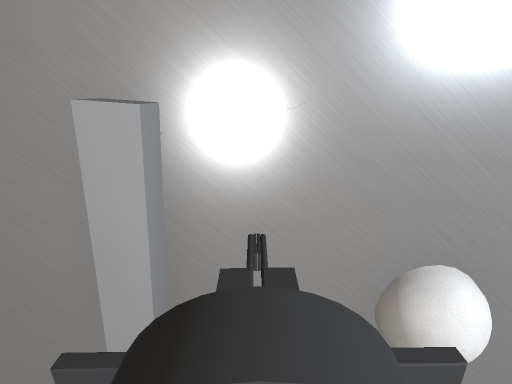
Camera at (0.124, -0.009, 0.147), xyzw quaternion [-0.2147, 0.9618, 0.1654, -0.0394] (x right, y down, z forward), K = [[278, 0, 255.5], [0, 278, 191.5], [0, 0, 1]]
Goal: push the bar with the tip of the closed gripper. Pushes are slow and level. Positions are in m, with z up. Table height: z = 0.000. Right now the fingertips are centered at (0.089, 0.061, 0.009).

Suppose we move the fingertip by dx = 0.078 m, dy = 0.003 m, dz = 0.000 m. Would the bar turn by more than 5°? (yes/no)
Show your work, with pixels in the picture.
The push goes from (256, 240) to (121, 189).
In the picture, it goes mostly left.
The center of mass is at (131, 237).
The push's line passes above the center of mass.
Pushing left, above the center of mass, turns it counterclockwise.
Answer: yes

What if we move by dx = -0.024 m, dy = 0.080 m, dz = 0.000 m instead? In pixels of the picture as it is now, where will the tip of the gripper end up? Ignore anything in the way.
(238, 350)

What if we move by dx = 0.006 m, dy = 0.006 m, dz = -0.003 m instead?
(242, 241)

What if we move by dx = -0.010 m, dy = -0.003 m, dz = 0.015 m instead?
(276, 257)
